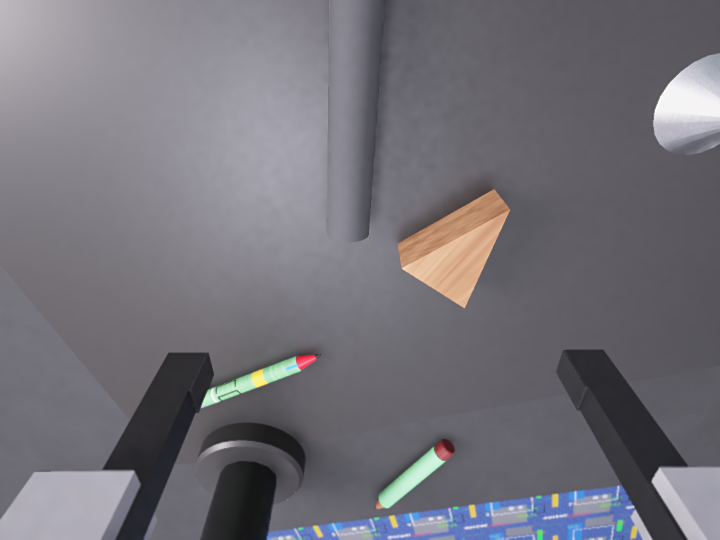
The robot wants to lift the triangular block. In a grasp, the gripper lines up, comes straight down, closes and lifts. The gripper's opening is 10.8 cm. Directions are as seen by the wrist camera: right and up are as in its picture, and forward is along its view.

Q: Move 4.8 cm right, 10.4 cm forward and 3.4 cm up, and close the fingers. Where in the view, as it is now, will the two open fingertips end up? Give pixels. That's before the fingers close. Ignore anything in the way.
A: [362, 261] and [556, 259]

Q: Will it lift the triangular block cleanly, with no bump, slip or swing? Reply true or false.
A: true
